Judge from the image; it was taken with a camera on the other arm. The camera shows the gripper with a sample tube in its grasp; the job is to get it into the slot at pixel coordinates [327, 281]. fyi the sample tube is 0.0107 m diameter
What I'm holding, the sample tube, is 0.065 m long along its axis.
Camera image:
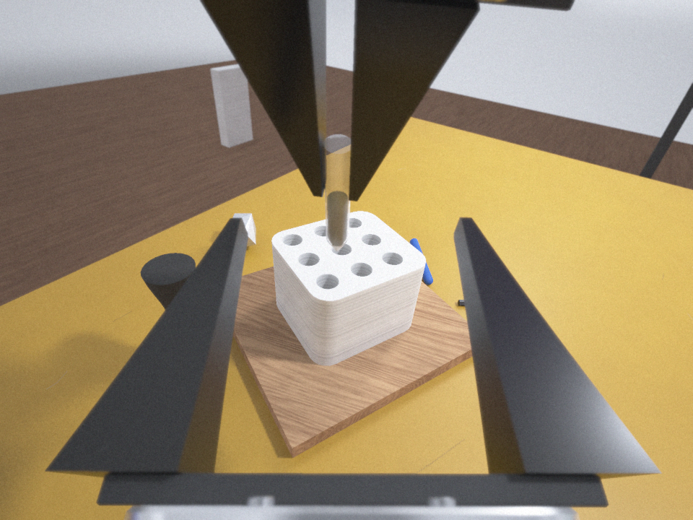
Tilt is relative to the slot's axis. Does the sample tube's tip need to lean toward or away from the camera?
It needs to lean toward the camera.
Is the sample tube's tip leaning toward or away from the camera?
It's leaning away from the camera.
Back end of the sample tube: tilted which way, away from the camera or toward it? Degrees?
Toward the camera, 19°
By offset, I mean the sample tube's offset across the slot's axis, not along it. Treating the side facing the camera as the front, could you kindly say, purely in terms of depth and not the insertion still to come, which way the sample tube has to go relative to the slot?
Toward the back
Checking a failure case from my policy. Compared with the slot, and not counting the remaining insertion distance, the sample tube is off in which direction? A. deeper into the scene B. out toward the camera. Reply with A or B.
B
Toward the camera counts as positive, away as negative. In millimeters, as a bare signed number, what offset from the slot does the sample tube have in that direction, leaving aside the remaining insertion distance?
12.2
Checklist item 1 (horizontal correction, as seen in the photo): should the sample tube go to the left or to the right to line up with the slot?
Left
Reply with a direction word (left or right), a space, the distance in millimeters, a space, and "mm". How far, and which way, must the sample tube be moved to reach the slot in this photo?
left 4.4 mm
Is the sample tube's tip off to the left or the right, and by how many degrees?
The right, 2°
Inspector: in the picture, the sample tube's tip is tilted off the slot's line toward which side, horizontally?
Right
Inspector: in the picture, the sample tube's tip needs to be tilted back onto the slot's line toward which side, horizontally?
Left
